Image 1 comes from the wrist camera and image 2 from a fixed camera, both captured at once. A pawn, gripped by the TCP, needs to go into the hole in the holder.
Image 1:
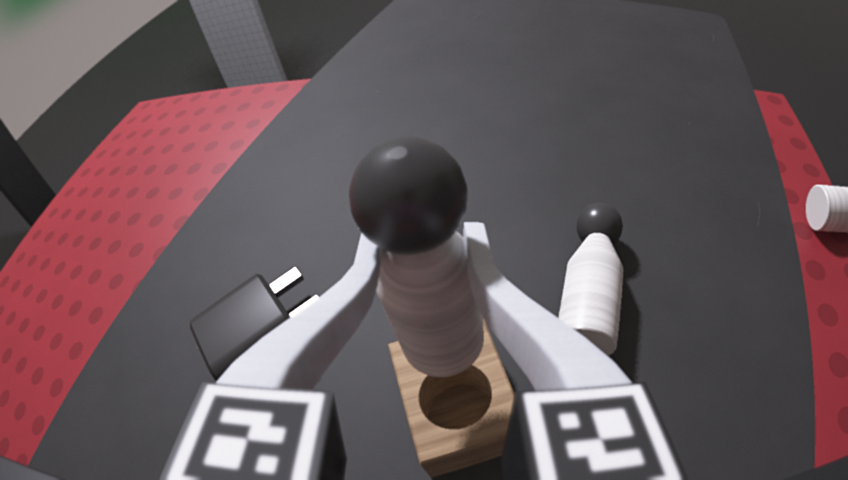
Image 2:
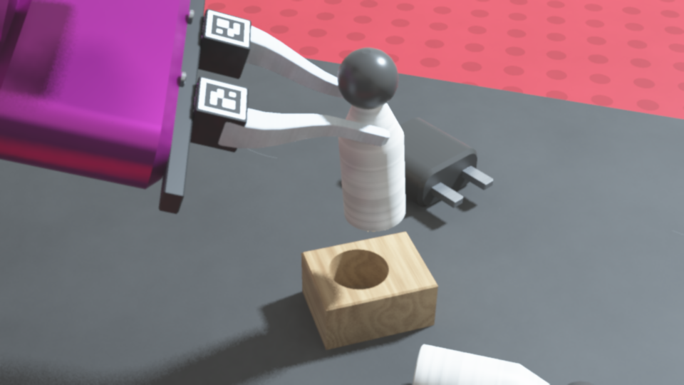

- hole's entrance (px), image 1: x=455, y=394
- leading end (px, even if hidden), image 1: x=442, y=338
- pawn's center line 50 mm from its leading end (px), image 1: x=417, y=234
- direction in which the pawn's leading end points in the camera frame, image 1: [0.13, 0.60, 0.79]
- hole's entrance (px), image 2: x=358, y=268
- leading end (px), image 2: x=374, y=212
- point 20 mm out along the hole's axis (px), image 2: x=359, y=231
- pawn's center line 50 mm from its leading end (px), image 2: x=369, y=106
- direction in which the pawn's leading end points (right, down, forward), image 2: [0.06, 0.78, 0.63]
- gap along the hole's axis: 30 mm
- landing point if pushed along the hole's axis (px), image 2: x=372, y=268
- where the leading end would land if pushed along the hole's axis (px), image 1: x=454, y=379
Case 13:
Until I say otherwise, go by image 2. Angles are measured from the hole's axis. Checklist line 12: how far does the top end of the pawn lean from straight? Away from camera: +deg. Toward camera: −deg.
-2.2°
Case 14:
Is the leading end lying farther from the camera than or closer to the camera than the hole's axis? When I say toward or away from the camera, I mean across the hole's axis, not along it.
farther
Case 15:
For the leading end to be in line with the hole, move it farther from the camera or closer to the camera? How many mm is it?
closer, 1 mm
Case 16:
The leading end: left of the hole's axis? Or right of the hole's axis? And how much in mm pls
right, 6 mm
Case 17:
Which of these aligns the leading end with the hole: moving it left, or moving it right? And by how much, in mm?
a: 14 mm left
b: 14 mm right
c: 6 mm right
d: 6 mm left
d
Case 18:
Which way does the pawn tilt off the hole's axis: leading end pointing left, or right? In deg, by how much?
right, 3.8°
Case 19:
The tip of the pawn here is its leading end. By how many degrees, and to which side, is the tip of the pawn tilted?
3.8° to the right
